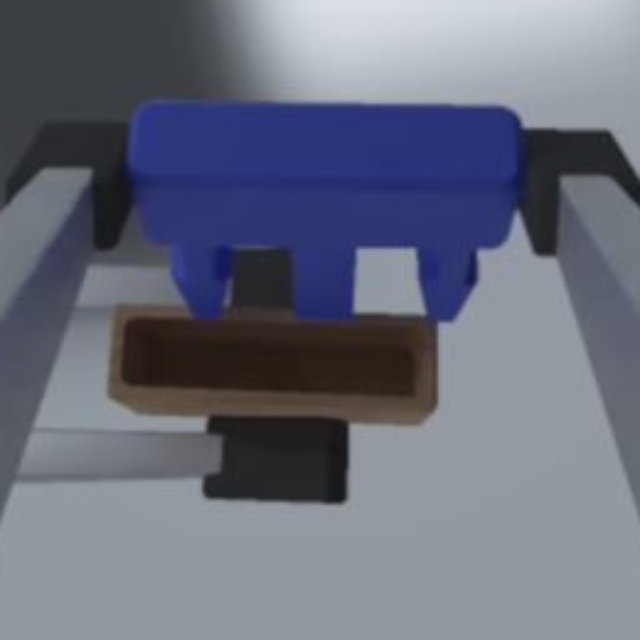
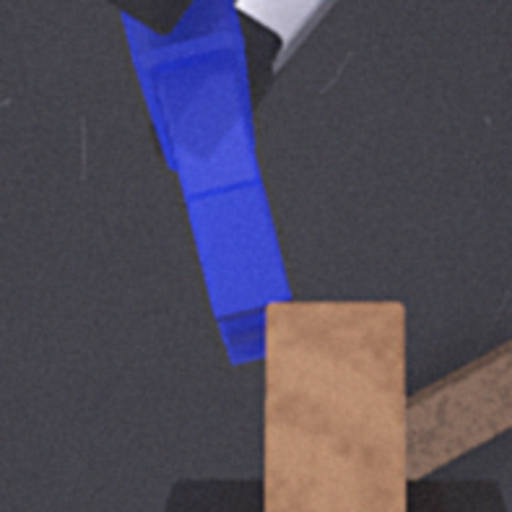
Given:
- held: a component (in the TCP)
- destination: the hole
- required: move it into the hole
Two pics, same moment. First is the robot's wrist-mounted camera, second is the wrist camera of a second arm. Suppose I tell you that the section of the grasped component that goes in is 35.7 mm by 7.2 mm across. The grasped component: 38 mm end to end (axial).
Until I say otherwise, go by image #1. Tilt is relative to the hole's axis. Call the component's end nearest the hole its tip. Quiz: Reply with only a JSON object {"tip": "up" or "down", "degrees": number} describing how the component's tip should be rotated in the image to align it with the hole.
{"tip": "up", "degrees": 14}

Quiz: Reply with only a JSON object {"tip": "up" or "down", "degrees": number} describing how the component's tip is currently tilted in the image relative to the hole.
{"tip": "down", "degrees": 14}
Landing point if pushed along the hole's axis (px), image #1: (324, 294)
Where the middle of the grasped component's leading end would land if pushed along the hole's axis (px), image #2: (258, 346)
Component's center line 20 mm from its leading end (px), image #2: (211, 148)
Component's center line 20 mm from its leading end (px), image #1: (324, 221)
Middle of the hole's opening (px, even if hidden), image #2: (335, 337)

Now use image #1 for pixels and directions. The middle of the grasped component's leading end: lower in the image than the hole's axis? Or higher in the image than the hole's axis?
Higher

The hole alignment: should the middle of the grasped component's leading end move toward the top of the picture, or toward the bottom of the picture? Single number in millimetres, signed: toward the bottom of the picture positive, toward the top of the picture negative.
7.5
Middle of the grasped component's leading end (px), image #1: (324, 293)
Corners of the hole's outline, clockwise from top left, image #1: (124, 315), (425, 327), (424, 398), (119, 386)
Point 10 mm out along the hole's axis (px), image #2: (335, 236)
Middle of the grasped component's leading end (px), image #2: (258, 335)
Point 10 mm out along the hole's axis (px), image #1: (269, 346)

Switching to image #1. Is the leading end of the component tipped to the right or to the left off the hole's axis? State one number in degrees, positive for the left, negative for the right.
1
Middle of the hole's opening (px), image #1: (272, 356)
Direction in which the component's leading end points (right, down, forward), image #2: [0.25, 0.97, -0.08]
